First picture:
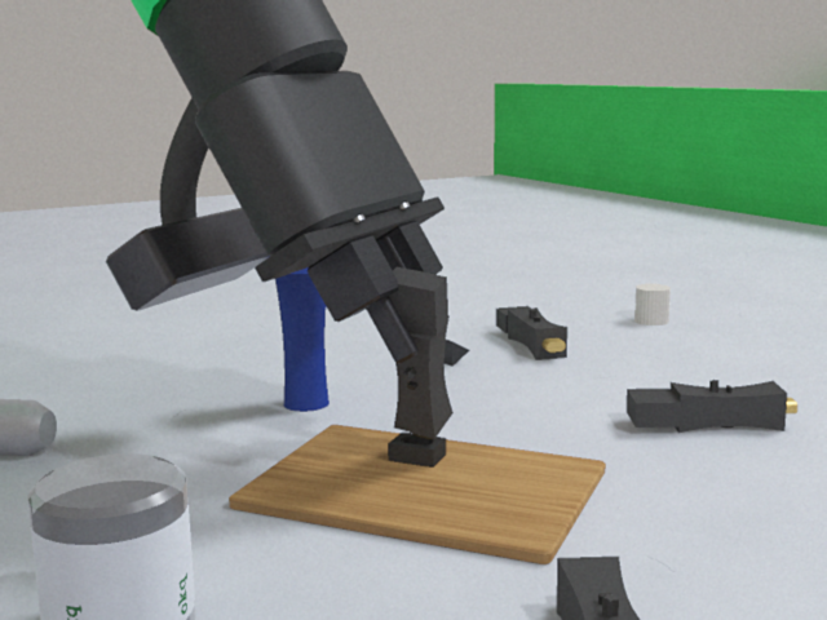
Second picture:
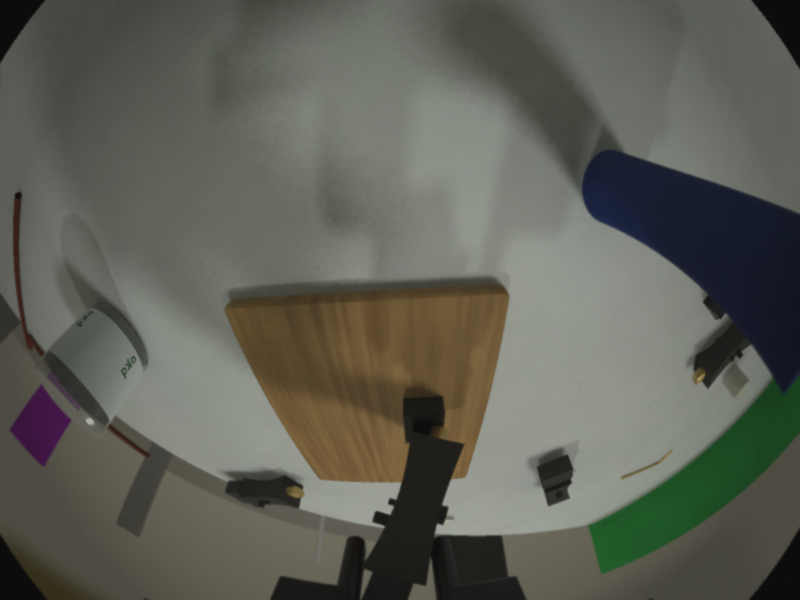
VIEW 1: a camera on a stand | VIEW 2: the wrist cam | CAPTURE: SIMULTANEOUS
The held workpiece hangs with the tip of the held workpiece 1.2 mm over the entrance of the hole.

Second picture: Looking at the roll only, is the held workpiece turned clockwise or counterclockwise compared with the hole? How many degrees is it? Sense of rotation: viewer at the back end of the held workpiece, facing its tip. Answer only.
4 degrees clockwise
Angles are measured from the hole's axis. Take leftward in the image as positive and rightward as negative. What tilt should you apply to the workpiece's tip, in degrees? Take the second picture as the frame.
18°
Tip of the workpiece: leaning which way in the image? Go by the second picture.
Right
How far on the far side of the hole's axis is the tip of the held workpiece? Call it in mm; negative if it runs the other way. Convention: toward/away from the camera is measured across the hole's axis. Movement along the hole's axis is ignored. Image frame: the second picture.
+1.2
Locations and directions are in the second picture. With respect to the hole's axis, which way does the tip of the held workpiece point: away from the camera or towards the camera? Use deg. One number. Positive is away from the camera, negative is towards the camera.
-4
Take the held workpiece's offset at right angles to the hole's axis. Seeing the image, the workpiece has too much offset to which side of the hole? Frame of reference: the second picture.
The right
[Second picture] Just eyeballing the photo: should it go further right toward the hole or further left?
It should go further left.
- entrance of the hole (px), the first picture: (417, 440)
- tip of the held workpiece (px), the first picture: (424, 433)
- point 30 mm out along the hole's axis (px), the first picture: (416, 363)
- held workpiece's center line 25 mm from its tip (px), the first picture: (421, 379)
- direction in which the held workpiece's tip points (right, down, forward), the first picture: [0.05, 0.85, 0.53]
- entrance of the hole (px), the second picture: (424, 429)
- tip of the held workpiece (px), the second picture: (439, 432)
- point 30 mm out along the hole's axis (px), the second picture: (429, 513)
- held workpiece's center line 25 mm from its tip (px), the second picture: (419, 501)
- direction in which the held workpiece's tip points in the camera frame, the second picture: [0.30, -0.59, 0.75]
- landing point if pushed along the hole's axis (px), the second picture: (439, 429)
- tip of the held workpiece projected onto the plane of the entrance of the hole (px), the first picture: (424, 436)
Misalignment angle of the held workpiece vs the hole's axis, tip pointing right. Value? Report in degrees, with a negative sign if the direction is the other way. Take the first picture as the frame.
+2
